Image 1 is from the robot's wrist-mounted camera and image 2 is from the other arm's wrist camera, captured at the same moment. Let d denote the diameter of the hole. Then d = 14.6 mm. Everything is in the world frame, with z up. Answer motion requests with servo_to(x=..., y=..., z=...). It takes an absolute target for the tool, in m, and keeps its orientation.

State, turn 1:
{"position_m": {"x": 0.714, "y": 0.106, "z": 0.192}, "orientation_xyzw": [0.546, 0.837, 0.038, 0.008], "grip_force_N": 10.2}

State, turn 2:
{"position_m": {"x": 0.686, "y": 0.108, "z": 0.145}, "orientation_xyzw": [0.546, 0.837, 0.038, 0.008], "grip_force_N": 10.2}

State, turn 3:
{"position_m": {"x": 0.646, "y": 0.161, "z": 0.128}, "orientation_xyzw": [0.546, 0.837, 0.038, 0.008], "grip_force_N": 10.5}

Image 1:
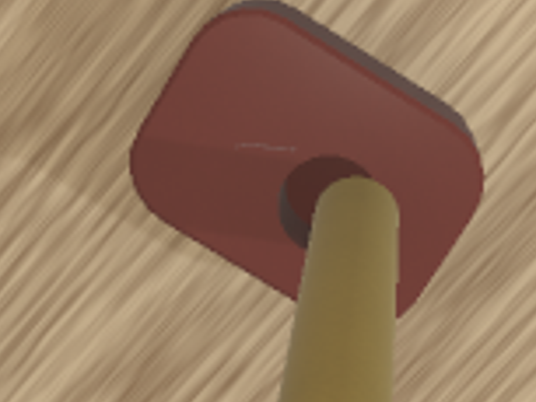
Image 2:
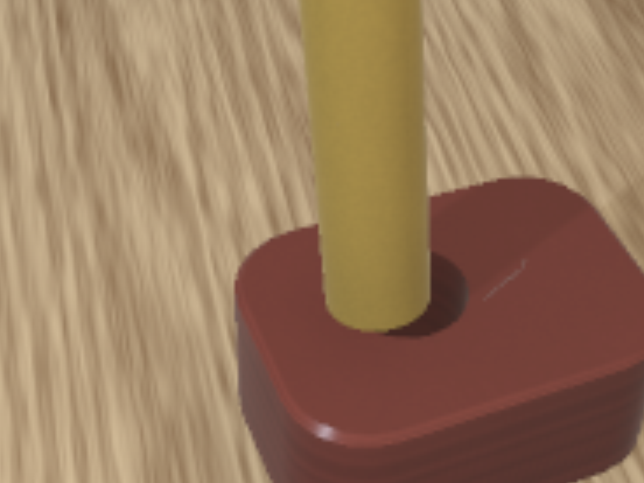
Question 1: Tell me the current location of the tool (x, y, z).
{"x": 0.646, "y": 0.161, "z": 0.128}
